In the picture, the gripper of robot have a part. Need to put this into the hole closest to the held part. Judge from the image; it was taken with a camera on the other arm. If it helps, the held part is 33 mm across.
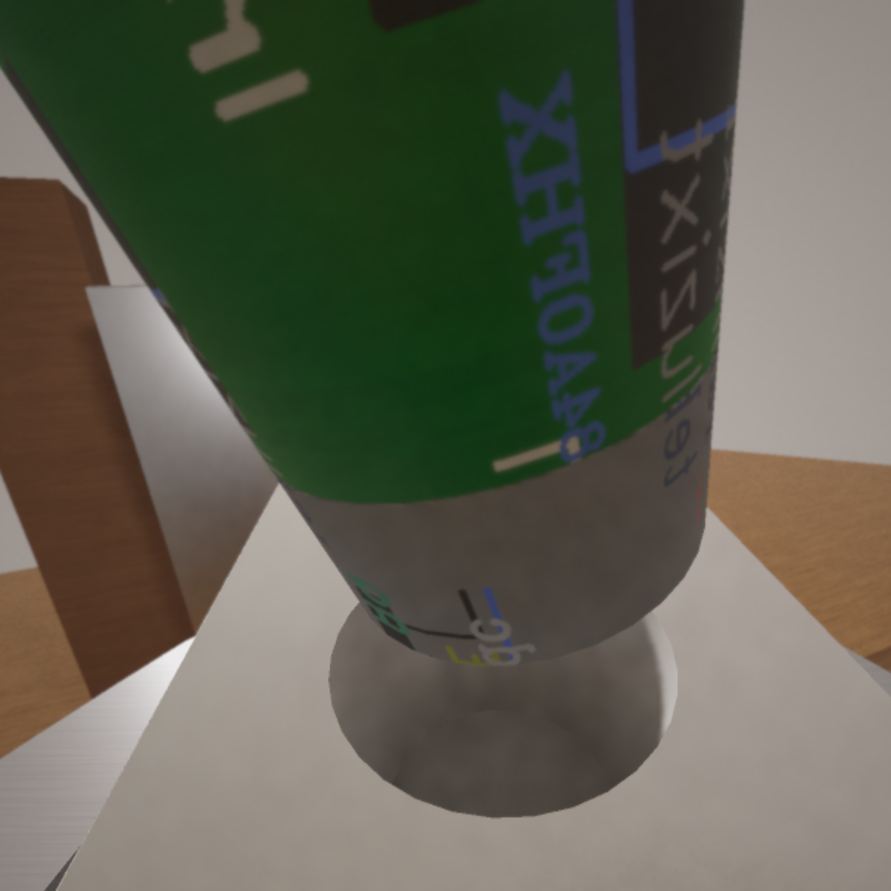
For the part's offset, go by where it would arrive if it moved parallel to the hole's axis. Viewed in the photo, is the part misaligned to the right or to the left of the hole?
Right
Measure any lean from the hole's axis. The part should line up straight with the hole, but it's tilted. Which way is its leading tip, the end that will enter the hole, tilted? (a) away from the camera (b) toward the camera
a
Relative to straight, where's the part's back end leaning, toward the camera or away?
It's leaning toward the camera.
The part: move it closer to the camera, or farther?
Closer
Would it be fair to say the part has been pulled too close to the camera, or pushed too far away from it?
pushed
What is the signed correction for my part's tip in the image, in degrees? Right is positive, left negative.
-13.1°
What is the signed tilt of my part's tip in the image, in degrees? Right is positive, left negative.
13.1°
